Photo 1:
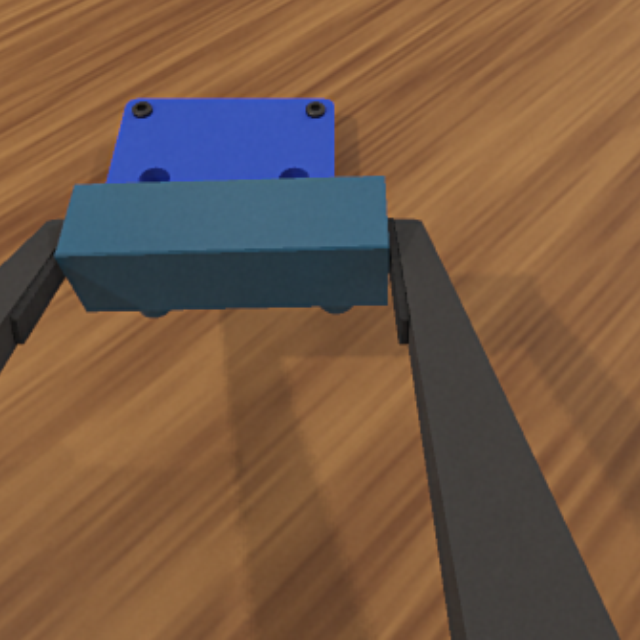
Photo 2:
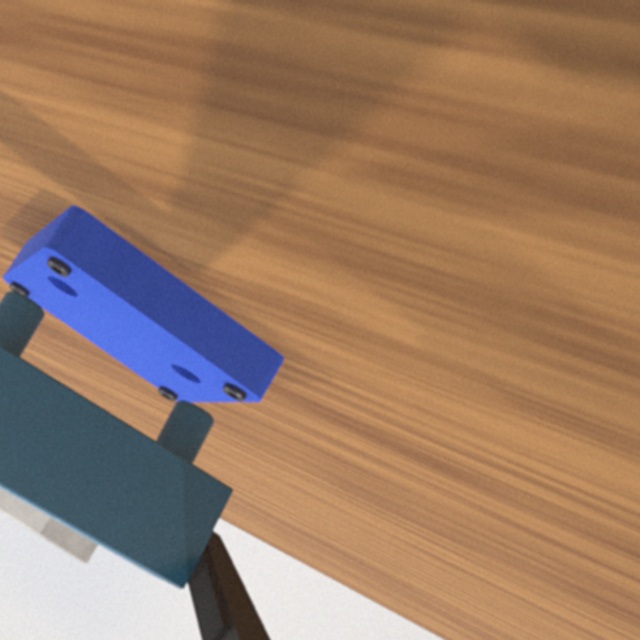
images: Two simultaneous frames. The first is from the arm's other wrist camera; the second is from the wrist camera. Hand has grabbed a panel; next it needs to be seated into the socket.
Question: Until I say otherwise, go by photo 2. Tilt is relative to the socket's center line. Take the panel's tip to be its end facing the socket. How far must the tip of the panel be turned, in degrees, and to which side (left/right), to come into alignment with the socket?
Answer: 2.6 degrees, right
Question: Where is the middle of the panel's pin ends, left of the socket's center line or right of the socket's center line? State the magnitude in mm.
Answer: 1 mm right
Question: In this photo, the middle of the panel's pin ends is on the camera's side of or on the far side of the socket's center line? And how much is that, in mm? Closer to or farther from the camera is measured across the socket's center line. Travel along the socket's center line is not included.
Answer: 50 mm to the camera's side
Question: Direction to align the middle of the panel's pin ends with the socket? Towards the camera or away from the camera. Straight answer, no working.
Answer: Away
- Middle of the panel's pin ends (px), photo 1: (246, 300)
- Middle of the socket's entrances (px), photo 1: (224, 179)
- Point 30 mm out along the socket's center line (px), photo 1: (210, 98)
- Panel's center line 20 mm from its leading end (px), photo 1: (232, 246)
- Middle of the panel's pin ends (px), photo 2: (113, 356)
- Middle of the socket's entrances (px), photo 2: (125, 331)
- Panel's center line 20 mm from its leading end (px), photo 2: (60, 452)
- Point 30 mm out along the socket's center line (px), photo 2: (60, 435)
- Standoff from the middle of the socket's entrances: 18 mm
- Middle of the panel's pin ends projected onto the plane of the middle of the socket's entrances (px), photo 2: (163, 277)
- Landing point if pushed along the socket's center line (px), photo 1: (253, 342)
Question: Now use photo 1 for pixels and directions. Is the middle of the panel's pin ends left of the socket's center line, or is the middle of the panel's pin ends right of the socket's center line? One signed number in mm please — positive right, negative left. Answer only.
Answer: 0
